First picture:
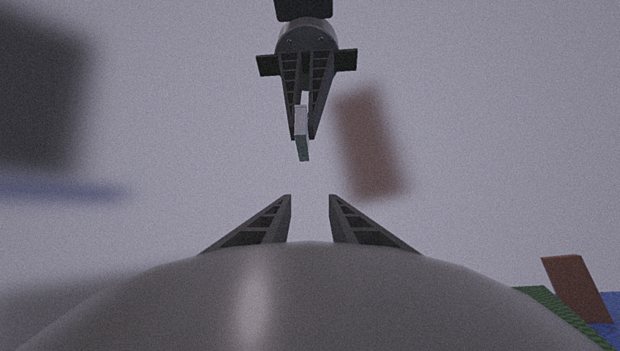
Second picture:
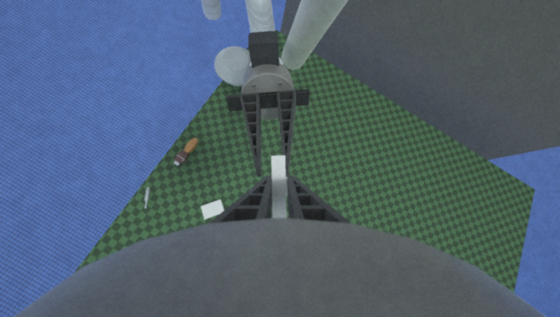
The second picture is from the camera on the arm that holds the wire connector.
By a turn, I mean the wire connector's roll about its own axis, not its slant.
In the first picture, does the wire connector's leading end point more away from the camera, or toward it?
Toward
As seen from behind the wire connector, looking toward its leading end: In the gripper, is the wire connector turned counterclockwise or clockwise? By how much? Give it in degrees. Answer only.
Counterclockwise, 1°
